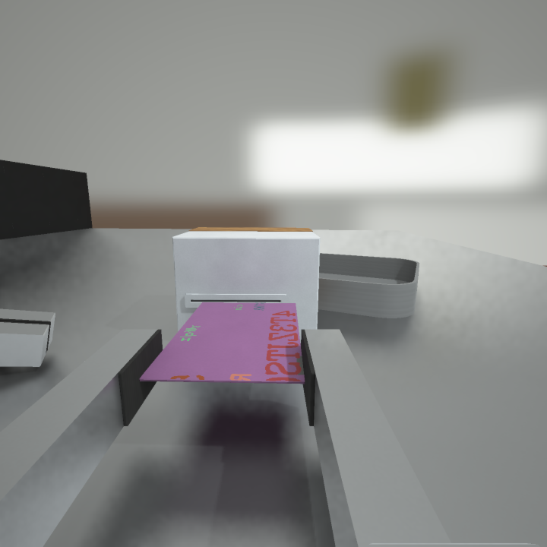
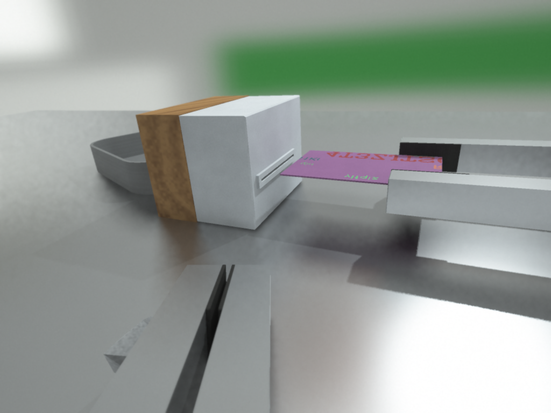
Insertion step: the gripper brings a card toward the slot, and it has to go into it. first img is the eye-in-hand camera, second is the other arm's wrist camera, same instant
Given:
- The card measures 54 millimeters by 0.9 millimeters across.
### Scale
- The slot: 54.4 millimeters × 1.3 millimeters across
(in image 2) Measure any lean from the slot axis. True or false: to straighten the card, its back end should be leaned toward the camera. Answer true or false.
false
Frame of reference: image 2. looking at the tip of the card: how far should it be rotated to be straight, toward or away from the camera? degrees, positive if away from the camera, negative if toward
-1.7°
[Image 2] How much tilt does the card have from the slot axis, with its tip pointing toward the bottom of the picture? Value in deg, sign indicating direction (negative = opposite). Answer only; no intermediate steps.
-0.6
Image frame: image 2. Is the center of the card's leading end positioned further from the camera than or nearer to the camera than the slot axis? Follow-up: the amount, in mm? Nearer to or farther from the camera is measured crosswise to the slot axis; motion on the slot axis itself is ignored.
7.7 mm further
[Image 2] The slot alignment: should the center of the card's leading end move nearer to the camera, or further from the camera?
nearer
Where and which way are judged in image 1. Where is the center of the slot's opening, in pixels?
[235, 301]
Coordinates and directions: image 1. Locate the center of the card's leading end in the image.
[248, 303]
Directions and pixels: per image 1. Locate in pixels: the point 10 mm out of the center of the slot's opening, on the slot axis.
[233, 306]
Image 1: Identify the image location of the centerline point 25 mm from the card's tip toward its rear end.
[243, 318]
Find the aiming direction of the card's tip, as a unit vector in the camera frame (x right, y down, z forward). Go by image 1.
[0.03, -0.21, 0.98]
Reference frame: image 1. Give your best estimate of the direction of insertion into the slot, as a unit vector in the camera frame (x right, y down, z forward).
[0.00, -0.21, 0.98]
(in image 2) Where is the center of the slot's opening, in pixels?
[279, 166]
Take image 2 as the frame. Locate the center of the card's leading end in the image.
[296, 161]
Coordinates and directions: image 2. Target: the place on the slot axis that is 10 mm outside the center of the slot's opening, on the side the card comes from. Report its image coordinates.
[293, 167]
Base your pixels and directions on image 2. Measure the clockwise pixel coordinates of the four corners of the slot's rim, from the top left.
[262, 178], [293, 154], [293, 156], [262, 181]
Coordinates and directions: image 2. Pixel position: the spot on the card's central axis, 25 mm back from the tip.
[333, 164]
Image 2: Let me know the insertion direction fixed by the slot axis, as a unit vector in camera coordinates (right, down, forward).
[-0.92, -0.11, 0.39]
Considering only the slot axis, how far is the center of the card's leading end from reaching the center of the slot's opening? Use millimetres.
8.7 mm
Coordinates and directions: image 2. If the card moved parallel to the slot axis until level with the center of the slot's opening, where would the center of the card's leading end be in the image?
[284, 160]
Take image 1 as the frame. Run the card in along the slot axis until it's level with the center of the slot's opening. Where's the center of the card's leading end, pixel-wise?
[249, 299]
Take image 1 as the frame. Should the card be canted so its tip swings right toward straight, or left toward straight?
Left
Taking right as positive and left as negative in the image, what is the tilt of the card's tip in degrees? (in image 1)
1.7°
